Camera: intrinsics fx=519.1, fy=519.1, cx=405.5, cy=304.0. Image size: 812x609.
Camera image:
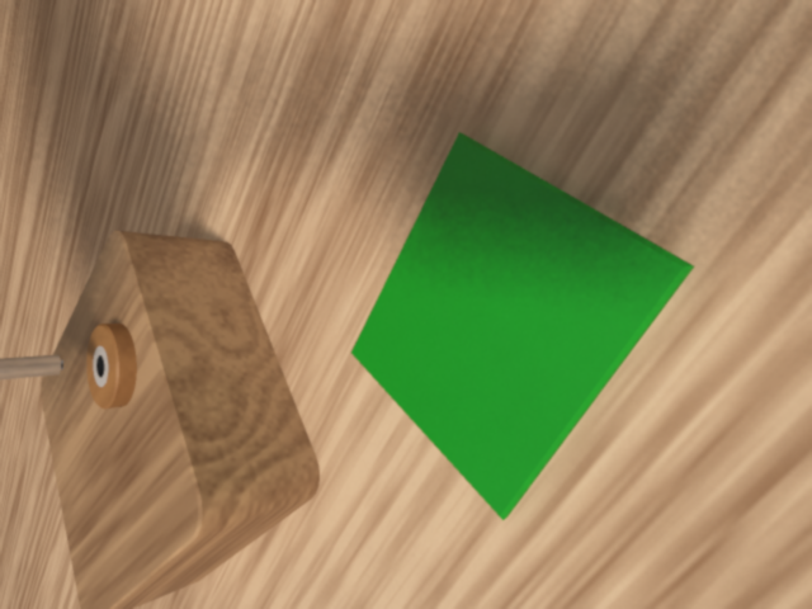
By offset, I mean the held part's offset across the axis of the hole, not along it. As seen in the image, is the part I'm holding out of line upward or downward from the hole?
upward

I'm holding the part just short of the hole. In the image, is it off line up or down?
up
